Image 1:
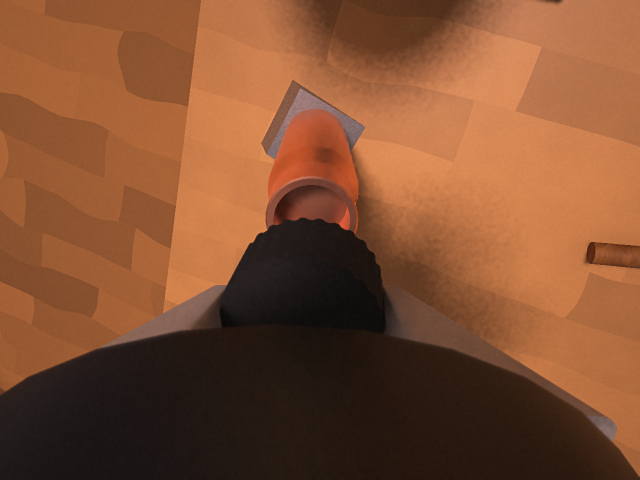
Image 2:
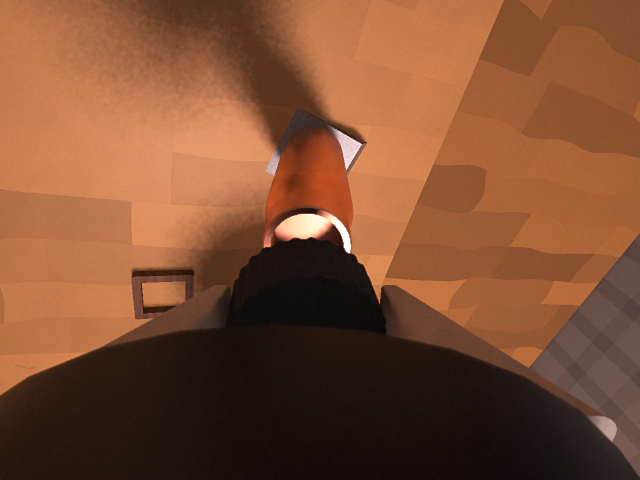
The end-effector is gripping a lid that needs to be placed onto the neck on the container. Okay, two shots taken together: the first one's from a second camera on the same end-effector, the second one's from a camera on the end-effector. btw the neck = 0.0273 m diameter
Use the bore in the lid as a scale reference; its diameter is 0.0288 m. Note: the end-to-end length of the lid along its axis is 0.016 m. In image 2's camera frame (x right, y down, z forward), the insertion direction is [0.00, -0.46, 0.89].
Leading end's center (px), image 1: [310, 282]
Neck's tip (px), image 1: [311, 221]
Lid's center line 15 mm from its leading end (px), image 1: [301, 325]
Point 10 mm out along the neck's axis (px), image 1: [311, 236]
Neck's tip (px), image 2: [307, 247]
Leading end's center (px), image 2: [302, 299]
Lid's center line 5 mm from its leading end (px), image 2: [304, 312]
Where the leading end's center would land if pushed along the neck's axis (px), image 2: [306, 241]
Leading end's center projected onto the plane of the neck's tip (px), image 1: [312, 227]
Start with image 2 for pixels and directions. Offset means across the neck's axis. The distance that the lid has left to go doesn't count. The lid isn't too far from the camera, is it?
No, it isn't.
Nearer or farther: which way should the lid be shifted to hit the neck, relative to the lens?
Farther
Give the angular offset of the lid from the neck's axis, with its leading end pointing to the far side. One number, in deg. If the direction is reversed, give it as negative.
1
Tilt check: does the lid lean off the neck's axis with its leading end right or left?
Left
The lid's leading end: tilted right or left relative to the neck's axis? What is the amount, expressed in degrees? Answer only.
Left, 6°
